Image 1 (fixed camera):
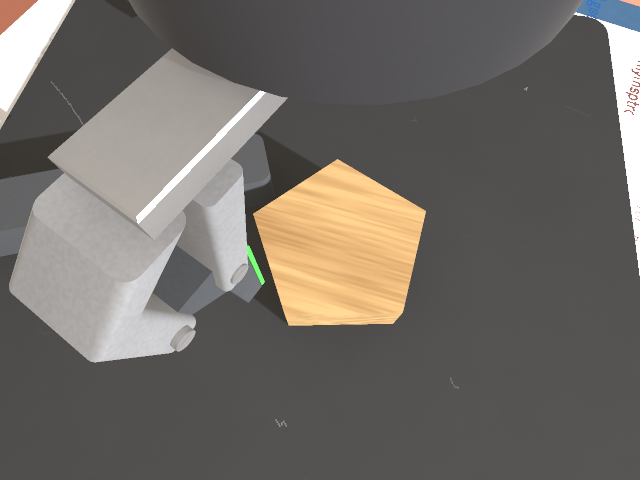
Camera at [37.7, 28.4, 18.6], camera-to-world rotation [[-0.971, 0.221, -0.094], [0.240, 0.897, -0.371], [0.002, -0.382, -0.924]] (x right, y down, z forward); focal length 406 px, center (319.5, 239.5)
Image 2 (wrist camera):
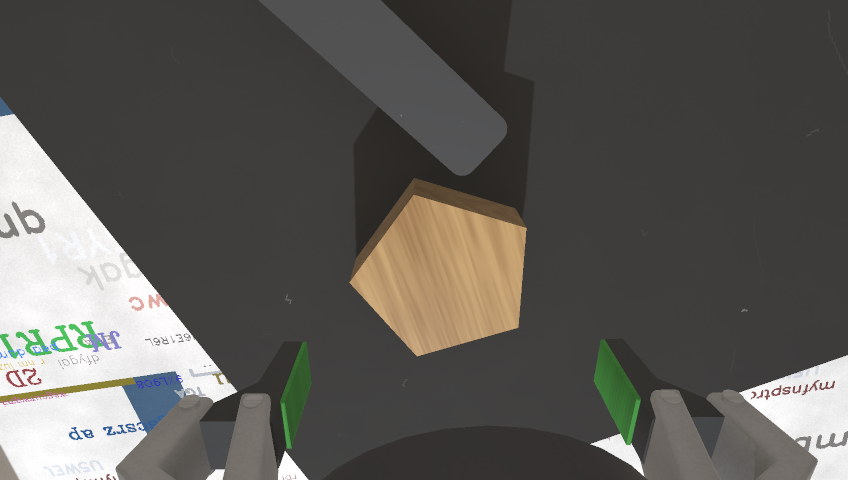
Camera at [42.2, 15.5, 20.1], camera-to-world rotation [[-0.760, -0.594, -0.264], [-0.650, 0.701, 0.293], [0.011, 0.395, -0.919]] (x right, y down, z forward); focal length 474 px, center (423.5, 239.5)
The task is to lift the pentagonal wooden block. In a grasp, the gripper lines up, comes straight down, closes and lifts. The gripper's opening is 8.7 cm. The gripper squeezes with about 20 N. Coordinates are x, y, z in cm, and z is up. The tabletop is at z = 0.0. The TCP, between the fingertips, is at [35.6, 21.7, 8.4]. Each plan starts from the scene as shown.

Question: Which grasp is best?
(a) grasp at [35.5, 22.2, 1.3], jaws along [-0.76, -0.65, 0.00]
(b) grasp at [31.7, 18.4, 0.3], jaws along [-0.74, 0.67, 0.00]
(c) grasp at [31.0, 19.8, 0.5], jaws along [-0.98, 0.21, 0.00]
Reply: (a)

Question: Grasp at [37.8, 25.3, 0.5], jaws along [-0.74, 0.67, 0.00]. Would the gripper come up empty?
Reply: Yes

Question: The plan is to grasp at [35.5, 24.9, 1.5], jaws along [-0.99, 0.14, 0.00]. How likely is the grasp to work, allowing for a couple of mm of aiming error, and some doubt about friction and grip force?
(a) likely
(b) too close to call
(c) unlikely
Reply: a

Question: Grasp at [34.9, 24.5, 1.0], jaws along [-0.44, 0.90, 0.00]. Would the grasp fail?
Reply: Yes

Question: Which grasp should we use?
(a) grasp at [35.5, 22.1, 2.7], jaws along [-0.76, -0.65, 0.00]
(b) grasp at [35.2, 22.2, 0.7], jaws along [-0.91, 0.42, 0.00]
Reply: (b)

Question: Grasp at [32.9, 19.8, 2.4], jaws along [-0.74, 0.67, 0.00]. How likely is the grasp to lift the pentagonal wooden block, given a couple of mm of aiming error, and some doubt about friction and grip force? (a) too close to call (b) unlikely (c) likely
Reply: a
